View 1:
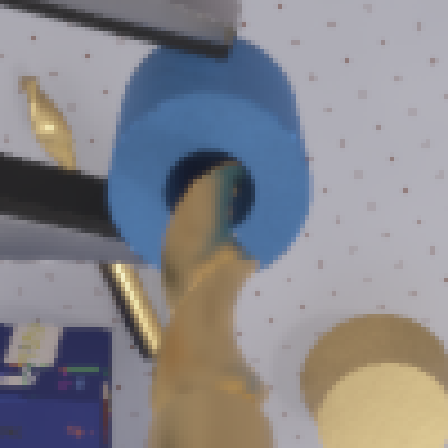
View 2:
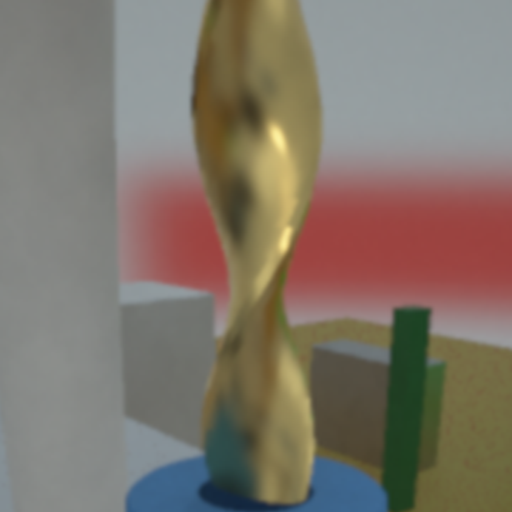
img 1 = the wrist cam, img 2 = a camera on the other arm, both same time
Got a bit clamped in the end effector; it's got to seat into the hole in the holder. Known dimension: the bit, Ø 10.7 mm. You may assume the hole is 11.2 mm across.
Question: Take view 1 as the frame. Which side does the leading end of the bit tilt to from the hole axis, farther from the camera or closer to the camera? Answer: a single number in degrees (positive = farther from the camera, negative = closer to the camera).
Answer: 0.0

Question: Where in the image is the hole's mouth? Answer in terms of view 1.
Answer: [209, 192]

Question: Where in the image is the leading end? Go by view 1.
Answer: [209, 194]

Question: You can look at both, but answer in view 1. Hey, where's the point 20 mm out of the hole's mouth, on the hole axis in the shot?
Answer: [210, 262]

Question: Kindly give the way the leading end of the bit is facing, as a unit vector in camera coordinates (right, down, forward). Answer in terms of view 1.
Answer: [-0.04, -0.49, 0.87]

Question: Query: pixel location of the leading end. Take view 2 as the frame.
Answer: [257, 489]

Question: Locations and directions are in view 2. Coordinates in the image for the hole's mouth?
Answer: [256, 490]

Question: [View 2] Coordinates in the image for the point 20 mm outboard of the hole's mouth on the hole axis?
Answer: [256, 274]

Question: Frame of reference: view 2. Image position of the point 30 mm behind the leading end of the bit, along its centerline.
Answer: [257, 145]

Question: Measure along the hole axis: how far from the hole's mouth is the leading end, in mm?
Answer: 0.1 mm

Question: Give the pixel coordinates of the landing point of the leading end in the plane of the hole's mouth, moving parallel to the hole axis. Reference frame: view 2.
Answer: [257, 490]

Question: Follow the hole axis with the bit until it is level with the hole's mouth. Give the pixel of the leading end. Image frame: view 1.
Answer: [209, 193]
